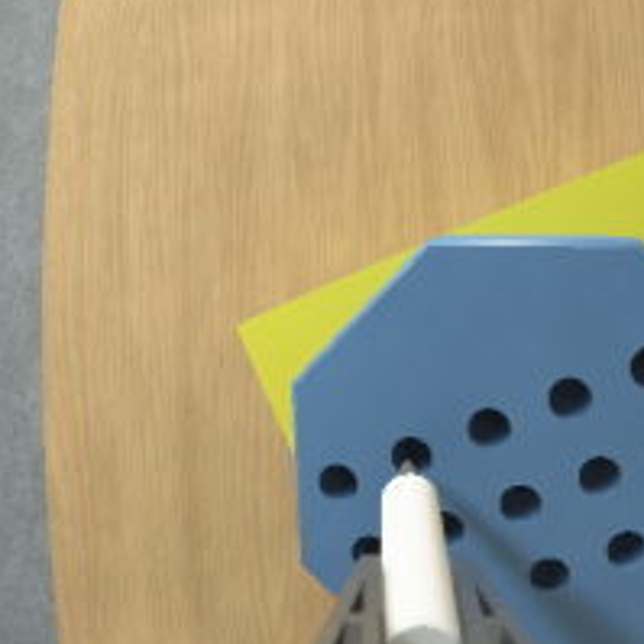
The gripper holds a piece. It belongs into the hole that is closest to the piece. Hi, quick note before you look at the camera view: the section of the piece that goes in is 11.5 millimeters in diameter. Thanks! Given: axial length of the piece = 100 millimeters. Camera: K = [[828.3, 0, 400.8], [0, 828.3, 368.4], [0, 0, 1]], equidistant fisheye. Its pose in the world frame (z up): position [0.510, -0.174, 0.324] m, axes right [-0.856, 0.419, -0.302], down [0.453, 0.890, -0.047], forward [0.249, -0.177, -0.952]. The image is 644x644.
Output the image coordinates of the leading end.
(407, 464)

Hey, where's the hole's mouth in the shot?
(411, 457)

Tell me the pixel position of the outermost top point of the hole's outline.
(411, 436)

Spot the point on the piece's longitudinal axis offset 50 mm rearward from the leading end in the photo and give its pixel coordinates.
(412, 536)

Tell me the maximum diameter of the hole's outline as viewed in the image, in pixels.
42 px

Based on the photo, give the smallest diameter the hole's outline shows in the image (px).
39 px

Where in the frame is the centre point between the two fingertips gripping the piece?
(415, 580)

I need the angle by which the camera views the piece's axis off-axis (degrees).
19 degrees

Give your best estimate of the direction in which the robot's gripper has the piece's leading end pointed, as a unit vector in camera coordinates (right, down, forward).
[-0.02, -0.21, 0.98]

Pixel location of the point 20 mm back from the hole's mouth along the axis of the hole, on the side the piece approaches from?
(396, 480)

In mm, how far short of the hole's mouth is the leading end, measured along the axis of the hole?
Unclear at this size: about 0 to 24 mm. A closer look would settle it.

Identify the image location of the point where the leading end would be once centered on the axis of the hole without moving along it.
(406, 464)

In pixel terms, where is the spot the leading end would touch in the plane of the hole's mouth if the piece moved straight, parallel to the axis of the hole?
(412, 456)

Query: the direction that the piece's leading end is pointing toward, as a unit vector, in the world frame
[0.16, -0.37, -0.92]

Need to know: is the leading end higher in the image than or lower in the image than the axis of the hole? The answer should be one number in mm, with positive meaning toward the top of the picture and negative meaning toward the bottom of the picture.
0.1

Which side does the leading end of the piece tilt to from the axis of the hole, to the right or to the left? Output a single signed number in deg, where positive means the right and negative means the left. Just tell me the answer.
-13

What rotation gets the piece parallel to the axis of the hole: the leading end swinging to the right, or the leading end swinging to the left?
Right

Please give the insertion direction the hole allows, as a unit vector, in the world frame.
[-0.03, -0.26, -0.96]
